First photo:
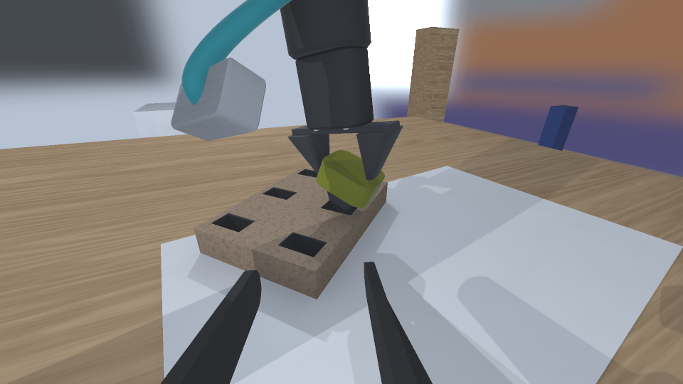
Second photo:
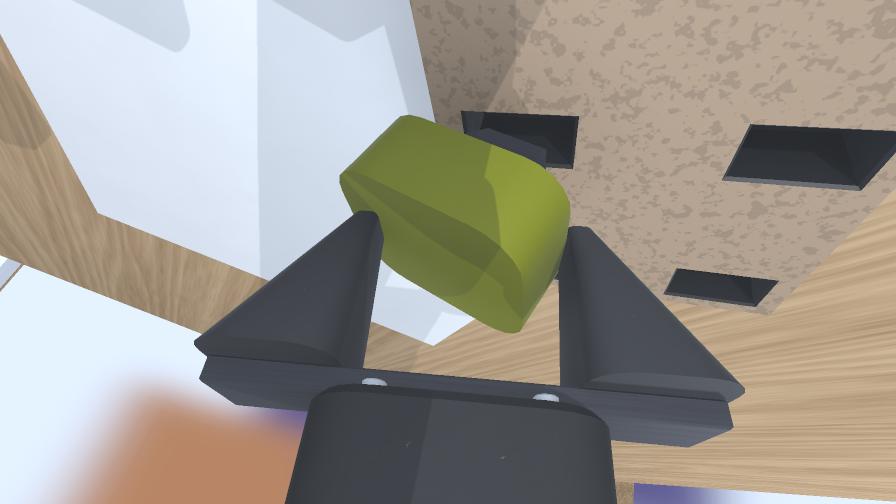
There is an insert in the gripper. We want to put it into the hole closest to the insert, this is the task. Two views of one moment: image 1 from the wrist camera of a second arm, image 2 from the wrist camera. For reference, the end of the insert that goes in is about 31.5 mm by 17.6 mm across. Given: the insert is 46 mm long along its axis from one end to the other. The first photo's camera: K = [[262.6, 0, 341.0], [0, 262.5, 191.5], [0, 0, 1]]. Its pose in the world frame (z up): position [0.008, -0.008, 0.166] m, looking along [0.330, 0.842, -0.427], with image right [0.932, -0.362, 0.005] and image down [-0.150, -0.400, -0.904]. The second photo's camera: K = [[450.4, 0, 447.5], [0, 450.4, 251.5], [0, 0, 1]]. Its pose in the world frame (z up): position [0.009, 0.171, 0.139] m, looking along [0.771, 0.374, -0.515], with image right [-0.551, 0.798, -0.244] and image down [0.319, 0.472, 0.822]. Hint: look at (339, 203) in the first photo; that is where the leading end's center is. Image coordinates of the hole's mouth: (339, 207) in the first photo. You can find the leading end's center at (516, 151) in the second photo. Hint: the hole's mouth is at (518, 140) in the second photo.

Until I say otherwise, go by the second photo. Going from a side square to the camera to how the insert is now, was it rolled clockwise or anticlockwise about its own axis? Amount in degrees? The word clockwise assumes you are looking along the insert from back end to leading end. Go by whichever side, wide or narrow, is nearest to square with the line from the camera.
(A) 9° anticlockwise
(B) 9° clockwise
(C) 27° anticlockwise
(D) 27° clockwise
C

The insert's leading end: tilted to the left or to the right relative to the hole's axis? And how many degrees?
right, 21°

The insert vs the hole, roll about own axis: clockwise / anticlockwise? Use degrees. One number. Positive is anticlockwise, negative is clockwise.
-1

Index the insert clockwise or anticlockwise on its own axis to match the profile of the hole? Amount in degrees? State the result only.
anticlockwise, 1°

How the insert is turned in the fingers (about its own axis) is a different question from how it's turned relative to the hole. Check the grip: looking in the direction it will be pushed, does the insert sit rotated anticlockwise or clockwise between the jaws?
It sits rotated anticlockwise between the jaws.

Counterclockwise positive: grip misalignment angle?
+8°

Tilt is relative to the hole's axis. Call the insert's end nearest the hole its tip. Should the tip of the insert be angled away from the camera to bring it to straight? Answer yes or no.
yes

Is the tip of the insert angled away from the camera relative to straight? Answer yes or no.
no

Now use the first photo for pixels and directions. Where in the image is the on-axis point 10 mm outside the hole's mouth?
(339, 198)

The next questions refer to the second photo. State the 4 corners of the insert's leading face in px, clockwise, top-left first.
(488, 127), (546, 149), (544, 175), (489, 154)

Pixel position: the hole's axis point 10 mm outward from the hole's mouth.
(513, 163)

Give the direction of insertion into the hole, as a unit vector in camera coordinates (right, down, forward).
[0.24, -0.82, 0.51]

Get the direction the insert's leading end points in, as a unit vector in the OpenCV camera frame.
[0.57, -0.72, 0.39]

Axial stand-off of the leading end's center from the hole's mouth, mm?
5 mm

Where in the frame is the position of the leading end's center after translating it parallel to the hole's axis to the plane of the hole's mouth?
(518, 141)

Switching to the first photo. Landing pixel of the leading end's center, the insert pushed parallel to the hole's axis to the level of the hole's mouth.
(339, 207)
